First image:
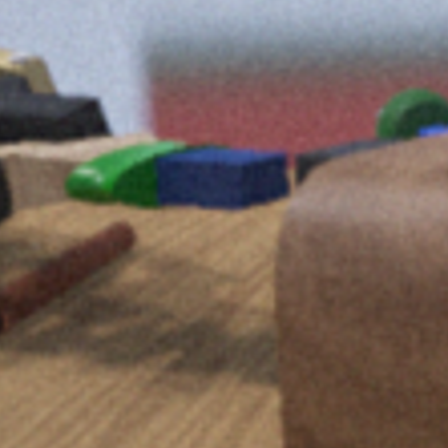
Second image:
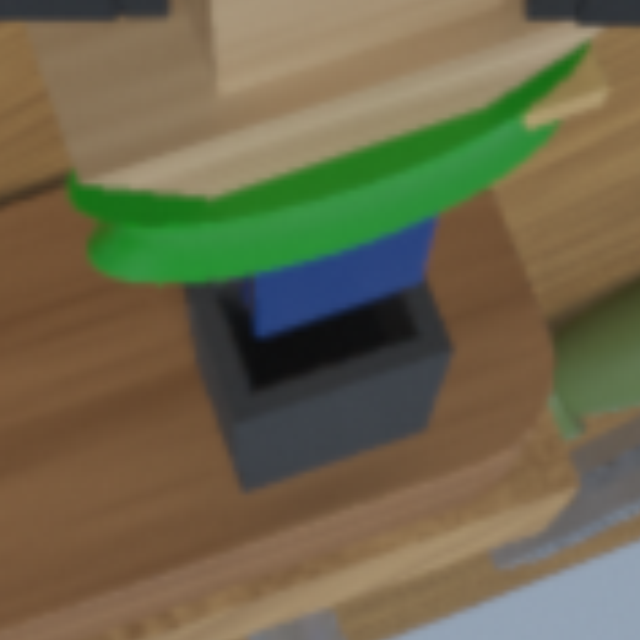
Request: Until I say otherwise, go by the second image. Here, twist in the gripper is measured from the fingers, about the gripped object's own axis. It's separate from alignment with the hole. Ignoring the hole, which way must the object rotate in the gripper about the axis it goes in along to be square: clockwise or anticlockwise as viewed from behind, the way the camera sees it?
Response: clockwise
